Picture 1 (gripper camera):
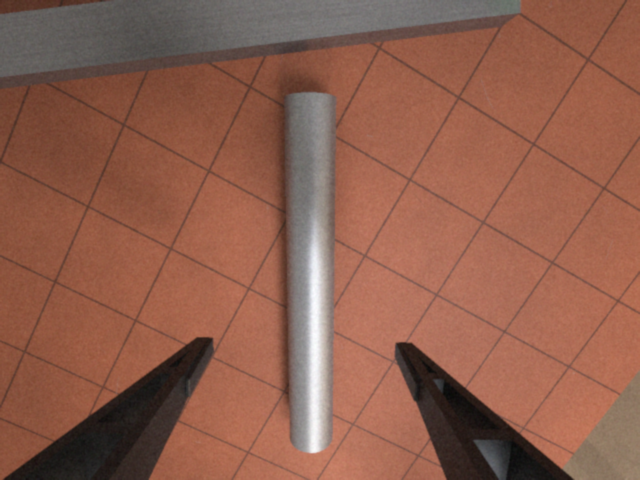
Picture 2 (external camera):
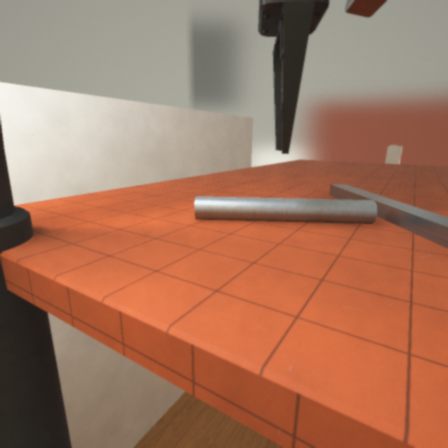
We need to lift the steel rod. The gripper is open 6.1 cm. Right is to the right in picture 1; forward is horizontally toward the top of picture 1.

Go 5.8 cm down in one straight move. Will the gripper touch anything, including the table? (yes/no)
no
